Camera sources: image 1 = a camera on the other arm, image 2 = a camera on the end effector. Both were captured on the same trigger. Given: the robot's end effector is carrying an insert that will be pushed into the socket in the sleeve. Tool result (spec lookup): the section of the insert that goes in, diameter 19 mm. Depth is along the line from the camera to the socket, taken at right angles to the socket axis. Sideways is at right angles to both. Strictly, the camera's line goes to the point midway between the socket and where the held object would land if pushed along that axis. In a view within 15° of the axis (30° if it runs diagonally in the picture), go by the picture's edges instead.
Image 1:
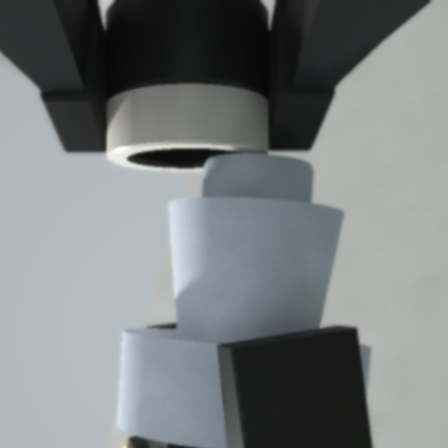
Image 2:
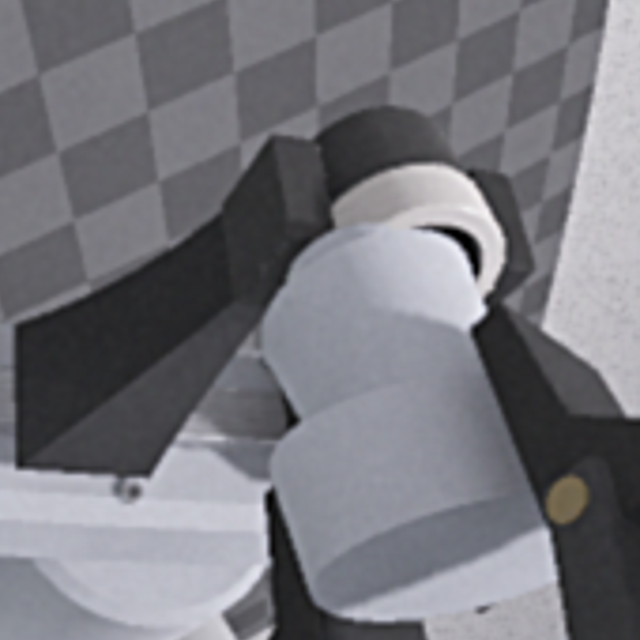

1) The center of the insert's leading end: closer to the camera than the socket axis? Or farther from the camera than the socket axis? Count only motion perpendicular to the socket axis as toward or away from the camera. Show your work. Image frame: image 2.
Image 2: leading end at (348, 270), socket at (417, 278)
Image 1: leading end at (258, 164), socket at (187, 159)
Let g be the gap along the axis, d the offset away from image 2's camera, and s the offset to the right in image 2
s ≈ -8.6 mm
In image 2 it looks -5.2 mm out along the axis: 0.77 g + 0.64 d + 0.02 s = -5.2
In image 1 it looks 0.9 mm out along the axis: 0.99 g - 0.12 d + 0.11 s = 0.9
Solving: g = 0.8 mm, d = -8.8 mm
Answer: closer
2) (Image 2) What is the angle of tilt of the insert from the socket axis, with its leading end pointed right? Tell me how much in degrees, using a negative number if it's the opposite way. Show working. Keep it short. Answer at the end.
Leading end at (348, 270)
30 mm back along its center line: (427, 443)
If it were straight, that would be at (415, 440)
The difference has a component of 10.1 px right
At about 8.12 px/mm, that's 10.1 / 8.12 = 1.2 mm
Its back end leans asin(1.2 / 30) = 2° that way, so its leading end points left
Answer: -2
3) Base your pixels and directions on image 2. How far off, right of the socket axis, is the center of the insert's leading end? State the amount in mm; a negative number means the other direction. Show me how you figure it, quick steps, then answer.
Leading end at (348, 270), socket at (417, 278)
Gap along the axis ≈ 0.8 mm
Pushed straight in, it lands at (346, 266)
Its miss has a component of 60.2 px left
Scale that way ≈ 7.01 px/mm
Offset = 60.2 / 7.01 = 8.6 mm
Answer: -8.6
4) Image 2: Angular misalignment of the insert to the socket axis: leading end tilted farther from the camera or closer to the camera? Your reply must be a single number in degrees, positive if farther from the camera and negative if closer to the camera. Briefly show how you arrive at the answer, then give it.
If it were straight, the insert would be seen about 49° from end-on
It's seen about 52° from end-on
Its back end leans 52 - 49 = 3° farther from the camera, so its leading end points closer to the camera
Answer: -3
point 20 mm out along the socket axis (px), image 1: (188, 275)
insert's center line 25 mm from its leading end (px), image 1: (248, 308)
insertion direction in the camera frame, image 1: [-0.01, -1.00, -0.09]
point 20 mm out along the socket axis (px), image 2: (464, 383)
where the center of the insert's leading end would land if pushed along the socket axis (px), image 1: (258, 159)
